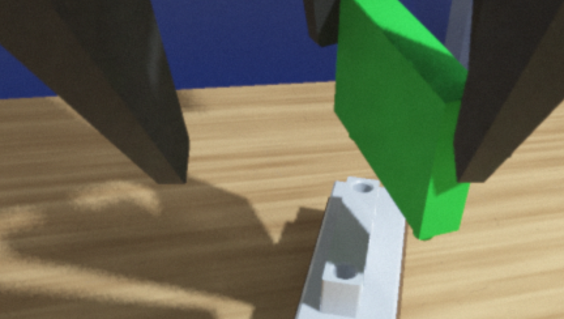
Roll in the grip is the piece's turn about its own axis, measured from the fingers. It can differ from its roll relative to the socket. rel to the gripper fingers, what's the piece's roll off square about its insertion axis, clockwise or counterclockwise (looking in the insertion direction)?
clockwise
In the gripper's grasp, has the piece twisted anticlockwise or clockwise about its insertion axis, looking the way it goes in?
Clockwise
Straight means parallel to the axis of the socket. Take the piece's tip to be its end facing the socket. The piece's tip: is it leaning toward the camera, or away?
away
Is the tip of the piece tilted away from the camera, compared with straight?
Yes
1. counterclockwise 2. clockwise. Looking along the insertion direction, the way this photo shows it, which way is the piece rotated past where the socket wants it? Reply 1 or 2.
1
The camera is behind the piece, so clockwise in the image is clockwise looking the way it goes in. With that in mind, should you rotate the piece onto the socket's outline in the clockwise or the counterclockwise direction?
Rotate it in the clockwise direction.
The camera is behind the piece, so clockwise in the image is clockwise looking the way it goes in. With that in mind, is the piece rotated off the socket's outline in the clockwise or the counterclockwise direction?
It's rotated off in the counterclockwise direction.
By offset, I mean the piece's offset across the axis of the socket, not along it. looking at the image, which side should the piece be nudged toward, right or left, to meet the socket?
left
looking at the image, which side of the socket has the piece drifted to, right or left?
right
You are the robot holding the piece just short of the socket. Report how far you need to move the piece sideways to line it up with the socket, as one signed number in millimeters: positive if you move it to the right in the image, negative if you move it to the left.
-8.4 mm
